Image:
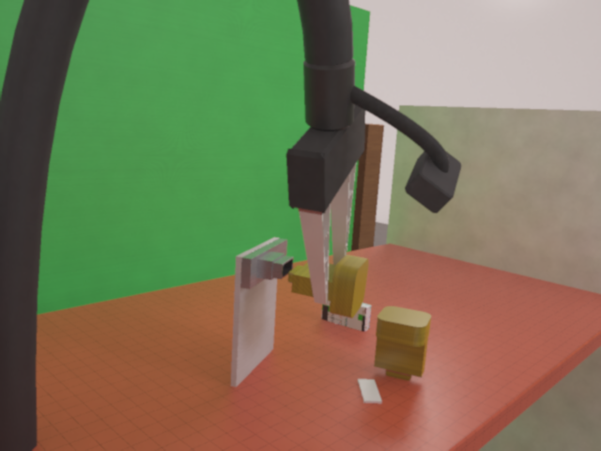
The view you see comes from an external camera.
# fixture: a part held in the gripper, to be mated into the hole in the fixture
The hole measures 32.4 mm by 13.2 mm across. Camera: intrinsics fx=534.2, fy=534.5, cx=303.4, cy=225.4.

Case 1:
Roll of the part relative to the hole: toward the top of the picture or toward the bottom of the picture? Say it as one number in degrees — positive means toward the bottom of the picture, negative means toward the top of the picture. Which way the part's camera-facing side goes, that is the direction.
3
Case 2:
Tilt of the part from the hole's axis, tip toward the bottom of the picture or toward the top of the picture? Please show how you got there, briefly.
Tip at (293, 273)
50 mm back along its center line: (335, 282)
If it were straight, that would be at (336, 280)
The difference has a component of 2.5 px toward the bottom of the picture
At about 0.92 px/mm, that's 2.5 / 0.92 = 2.7 mm
Its tail end leans asin(2.7 / 50) = 3° that way, so its tip points toward the top of the picture
Answer: up
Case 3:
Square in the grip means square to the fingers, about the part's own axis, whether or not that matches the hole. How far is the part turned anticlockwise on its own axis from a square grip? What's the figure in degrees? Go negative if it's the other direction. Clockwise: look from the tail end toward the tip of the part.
-20
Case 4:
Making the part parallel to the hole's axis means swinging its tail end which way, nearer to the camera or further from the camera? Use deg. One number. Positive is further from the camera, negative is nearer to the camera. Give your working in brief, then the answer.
If it were straight, the part would be seen about 72° from end-on
It's seen about 72° from end-on
Its tail end leans 72 - 72 = 0°
Answer: 0
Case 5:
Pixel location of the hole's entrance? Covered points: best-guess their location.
(287, 267)
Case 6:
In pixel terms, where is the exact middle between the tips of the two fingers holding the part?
(330, 284)
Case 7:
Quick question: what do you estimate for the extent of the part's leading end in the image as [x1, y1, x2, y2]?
[287, 265, 298, 281]
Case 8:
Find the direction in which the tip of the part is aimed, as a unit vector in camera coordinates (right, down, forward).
[-0.94, -0.17, 0.31]
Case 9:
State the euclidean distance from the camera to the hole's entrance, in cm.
60.2 cm
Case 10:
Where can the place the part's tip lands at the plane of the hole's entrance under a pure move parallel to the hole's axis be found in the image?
(286, 272)
